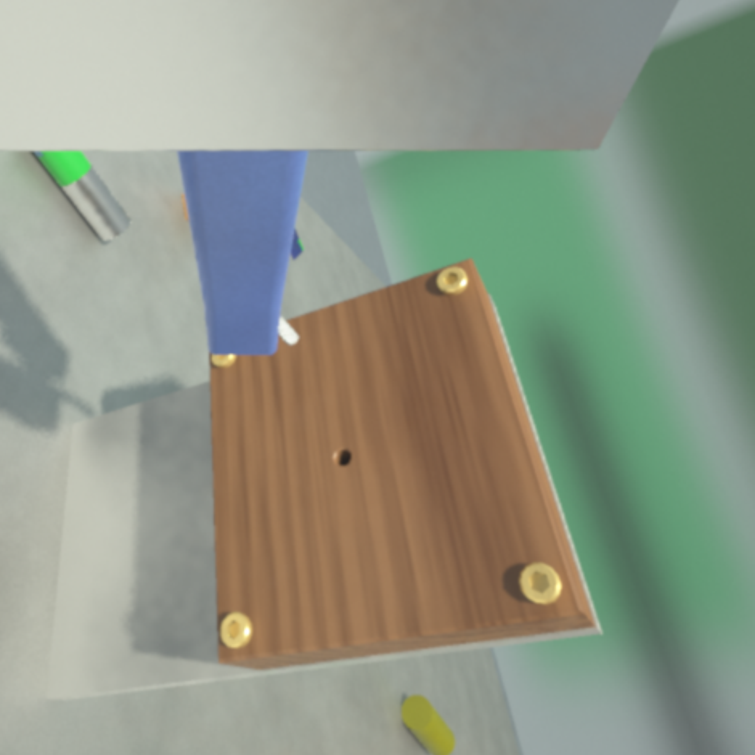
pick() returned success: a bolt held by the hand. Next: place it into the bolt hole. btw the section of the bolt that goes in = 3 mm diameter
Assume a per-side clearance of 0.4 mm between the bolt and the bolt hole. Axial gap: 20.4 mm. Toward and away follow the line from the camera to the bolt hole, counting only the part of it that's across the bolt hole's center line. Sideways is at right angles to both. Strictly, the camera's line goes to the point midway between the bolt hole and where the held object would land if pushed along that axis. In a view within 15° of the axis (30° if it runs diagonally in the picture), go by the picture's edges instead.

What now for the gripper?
Swing the bolt's back end 2.4° toward the bottom of the picture and 2.2° nearer to the camera, pivoting on its tip. Shift the bolt 11 mm toward the bottom of the picture and 17 mm nearer to the camera. Then push it straight in.
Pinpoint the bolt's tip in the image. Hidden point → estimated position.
[291, 338]
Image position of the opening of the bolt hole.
[342, 457]
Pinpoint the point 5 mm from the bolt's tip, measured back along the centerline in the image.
[281, 327]
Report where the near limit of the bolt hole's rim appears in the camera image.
[348, 462]
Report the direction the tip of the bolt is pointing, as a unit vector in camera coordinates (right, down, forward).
[0.47, 0.53, 0.70]
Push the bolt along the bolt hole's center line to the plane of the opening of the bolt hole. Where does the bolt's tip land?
[328, 375]
